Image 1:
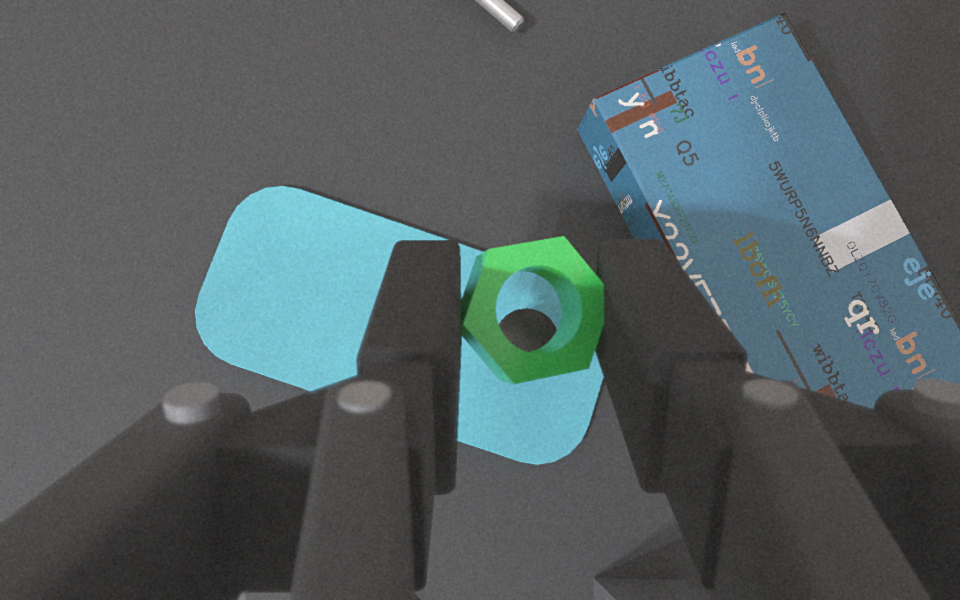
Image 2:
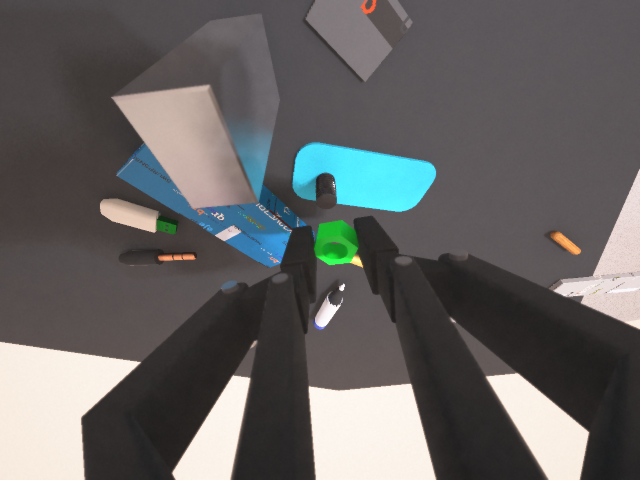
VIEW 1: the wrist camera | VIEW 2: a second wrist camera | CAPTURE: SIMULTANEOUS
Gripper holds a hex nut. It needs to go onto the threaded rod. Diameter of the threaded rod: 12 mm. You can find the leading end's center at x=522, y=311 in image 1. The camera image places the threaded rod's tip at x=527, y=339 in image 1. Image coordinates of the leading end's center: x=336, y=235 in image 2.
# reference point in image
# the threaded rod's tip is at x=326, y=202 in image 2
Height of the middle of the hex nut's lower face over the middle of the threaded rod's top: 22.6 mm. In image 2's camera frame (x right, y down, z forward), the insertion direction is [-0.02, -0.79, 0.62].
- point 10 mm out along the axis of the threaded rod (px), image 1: x=535, y=333
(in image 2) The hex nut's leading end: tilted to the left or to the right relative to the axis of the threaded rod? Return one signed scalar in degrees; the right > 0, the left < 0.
7.3
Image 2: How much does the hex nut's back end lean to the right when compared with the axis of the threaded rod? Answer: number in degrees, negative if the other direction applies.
-7.3
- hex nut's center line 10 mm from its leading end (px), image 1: x=539, y=309
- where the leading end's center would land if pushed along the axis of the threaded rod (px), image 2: x=333, y=204
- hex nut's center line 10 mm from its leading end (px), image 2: x=334, y=250
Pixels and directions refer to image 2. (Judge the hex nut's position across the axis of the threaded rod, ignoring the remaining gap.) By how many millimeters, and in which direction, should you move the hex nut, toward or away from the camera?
1.8 mm toward the camera
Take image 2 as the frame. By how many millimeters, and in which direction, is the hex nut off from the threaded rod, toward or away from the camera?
1.8 mm away from the camera
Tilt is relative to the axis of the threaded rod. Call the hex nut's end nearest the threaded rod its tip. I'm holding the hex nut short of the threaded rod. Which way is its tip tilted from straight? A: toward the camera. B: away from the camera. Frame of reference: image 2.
B
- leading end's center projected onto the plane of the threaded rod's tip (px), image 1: x=507, y=328
